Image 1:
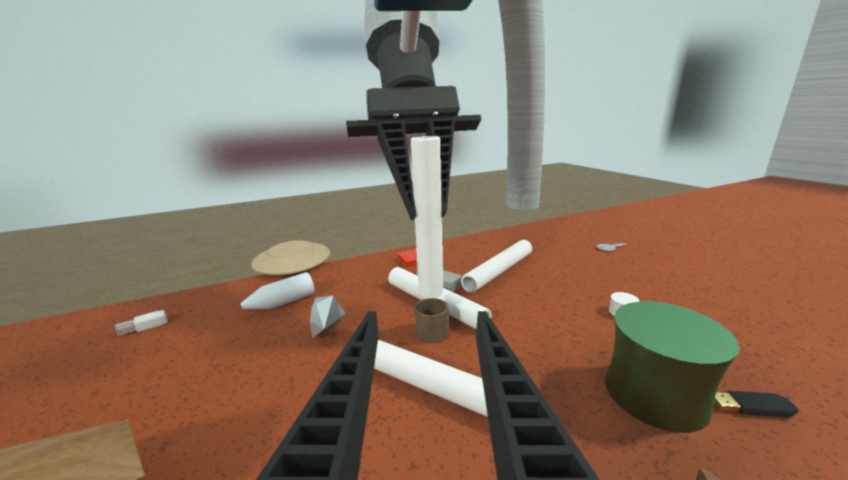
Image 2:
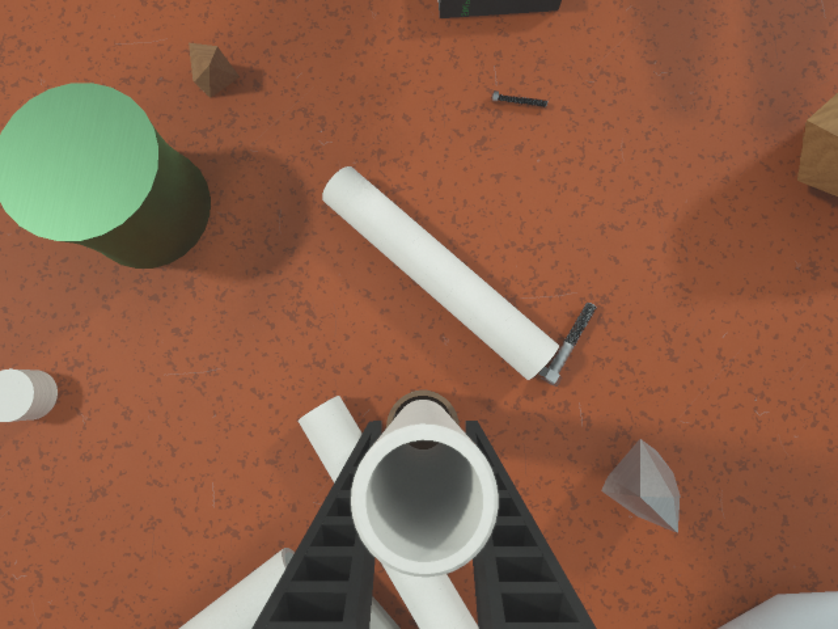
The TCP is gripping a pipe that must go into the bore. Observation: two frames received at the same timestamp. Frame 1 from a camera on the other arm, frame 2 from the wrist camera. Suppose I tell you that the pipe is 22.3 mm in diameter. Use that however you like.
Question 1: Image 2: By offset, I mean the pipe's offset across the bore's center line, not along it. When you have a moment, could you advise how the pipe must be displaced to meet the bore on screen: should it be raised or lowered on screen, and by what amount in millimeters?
Lowered, 1.4 mm

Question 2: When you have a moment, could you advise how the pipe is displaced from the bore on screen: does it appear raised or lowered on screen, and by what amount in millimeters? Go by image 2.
Raised, 1.4 mm

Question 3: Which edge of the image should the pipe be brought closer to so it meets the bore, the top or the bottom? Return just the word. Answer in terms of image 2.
bottom
